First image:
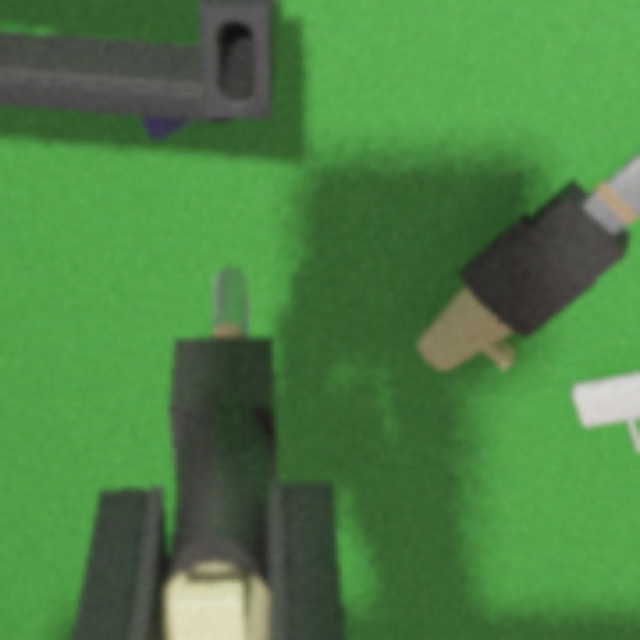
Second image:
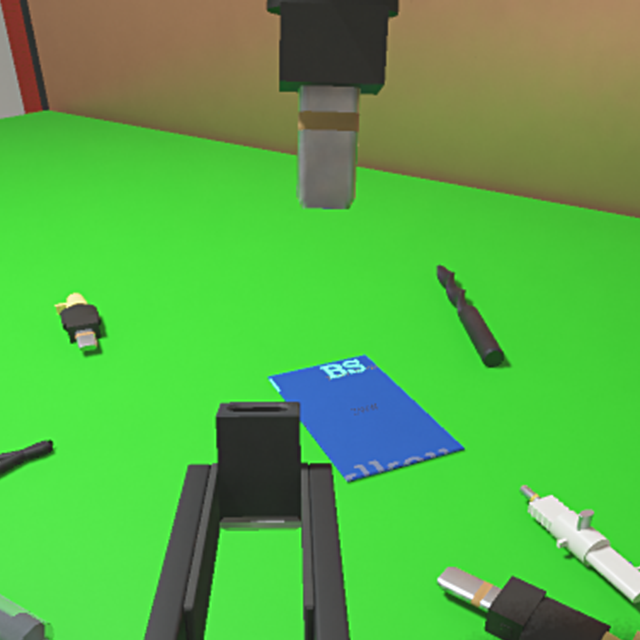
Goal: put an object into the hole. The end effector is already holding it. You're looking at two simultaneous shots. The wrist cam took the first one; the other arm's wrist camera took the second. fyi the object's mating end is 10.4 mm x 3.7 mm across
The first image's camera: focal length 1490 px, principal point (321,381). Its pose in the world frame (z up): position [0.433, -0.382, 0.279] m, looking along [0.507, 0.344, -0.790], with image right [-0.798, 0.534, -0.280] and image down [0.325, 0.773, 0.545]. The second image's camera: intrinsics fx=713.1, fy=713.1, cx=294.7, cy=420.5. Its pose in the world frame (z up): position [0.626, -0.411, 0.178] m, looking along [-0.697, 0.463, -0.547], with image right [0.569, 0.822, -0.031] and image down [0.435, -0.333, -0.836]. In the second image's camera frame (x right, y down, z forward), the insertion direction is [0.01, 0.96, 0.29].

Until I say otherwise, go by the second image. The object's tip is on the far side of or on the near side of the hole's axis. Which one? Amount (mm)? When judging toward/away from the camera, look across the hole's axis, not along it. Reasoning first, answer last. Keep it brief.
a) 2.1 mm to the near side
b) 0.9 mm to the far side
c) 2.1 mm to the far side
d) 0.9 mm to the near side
The second image: tip at (325,208), hole at (258,407)
The first image: tip at (232,296), hole at (235,64)
Let g be the gap along the axis, d the offset away from the second image's camera, and s the offset to the right in the second image
s ≈ 12.5 mm
In the second image it looks 34.8 mm out along the axis: 0.96 g + 0.27 d - 0.01 s = 34.8
In the first image it looks 2.6 mm across the axis (right is positive): 0.99 d + 0.14 s = 2.6
Solving: g = 36.1 mm, d = 0.9 mm
Final answer: b
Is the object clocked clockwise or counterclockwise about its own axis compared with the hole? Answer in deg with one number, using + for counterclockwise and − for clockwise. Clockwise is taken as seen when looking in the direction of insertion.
+1
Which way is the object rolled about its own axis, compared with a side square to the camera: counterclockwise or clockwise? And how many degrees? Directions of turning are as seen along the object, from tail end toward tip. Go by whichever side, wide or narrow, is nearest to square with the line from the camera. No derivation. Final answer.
counterclockwise, 3 degrees
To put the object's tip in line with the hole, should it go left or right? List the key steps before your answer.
Tip at (325,208), hole at (258,407)
Gap along the axis ≈ 36.1 mm
Pushed straight in, it lands at (324,405)
Its miss has a component of 65.5 px right
Scale that way ≈ 5.25 px/mm
Offset = 65.5 / 5.25 = 12.5 mm
Final answer: left
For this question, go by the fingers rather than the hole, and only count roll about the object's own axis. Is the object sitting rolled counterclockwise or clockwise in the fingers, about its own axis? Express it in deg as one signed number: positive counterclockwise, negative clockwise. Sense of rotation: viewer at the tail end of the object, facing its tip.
0
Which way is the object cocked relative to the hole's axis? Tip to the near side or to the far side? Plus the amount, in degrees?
near side, 1 degree
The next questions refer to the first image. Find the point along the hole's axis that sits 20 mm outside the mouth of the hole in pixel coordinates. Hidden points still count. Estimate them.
(228,134)
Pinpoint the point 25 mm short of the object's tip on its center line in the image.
(226,435)
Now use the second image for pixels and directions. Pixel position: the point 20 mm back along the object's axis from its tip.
(330,85)
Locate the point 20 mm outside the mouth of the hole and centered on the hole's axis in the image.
(256,301)
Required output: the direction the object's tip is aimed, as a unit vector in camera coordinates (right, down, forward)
[-0.03, 0.96, 0.27]
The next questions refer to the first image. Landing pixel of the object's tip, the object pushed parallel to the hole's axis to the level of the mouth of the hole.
(245,150)
